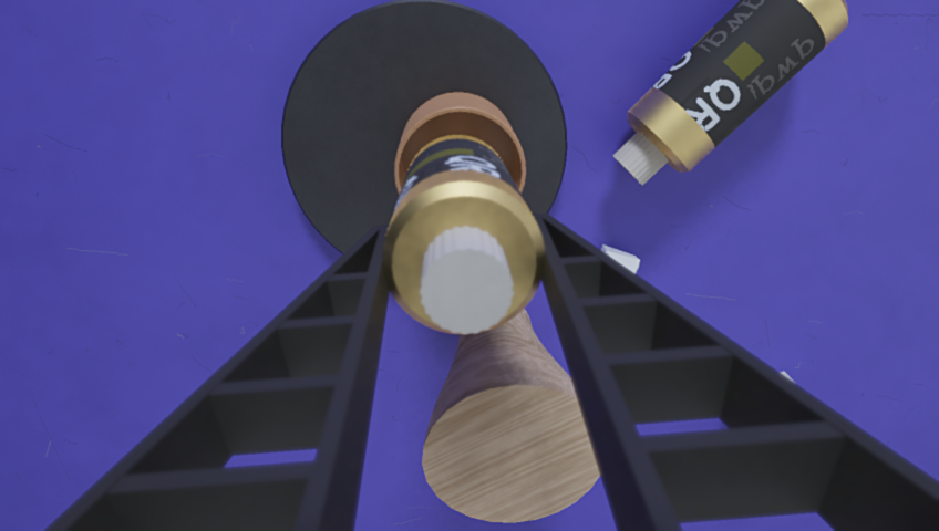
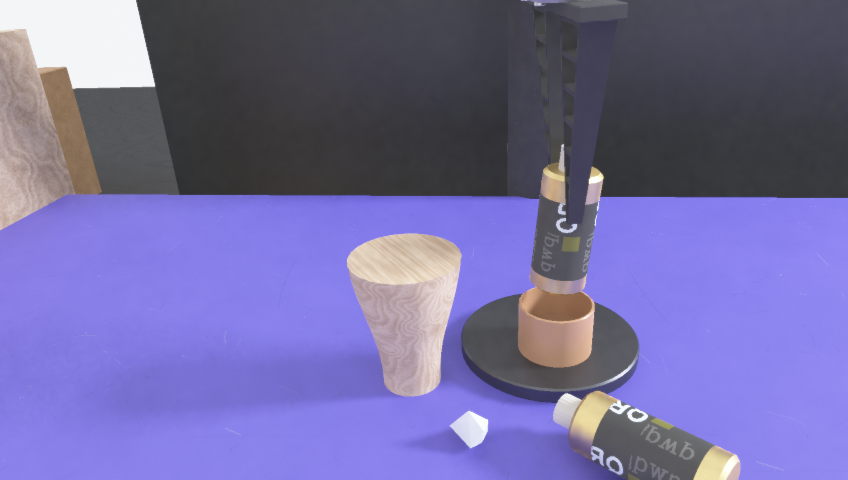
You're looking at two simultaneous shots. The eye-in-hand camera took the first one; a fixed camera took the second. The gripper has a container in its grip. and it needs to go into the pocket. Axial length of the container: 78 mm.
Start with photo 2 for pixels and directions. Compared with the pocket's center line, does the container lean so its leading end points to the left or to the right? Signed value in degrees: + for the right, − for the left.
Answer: -5
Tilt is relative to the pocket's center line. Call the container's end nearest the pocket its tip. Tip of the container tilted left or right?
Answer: Left
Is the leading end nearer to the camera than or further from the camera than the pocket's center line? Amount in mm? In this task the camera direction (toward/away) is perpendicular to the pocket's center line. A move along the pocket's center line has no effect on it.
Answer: Further, 1.2 mm
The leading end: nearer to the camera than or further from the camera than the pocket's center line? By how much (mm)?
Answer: Further, 1.2 mm
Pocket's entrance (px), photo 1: (460, 174)
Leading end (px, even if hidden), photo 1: (457, 185)
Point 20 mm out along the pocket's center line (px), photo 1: (462, 194)
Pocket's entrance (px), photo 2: (556, 302)
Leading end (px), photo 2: (556, 283)
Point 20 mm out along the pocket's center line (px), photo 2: (557, 271)
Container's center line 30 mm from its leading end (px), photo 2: (563, 234)
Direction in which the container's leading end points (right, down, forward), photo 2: [-0.04, 0.91, 0.42]
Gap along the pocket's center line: 11.4 mm
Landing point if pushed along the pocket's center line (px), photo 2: (555, 301)
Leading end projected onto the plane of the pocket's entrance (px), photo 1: (456, 174)
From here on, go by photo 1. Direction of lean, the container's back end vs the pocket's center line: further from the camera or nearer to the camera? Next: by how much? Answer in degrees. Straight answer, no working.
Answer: Nearer, 5°
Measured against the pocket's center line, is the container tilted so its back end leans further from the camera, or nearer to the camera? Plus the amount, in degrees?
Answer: Nearer, 5°
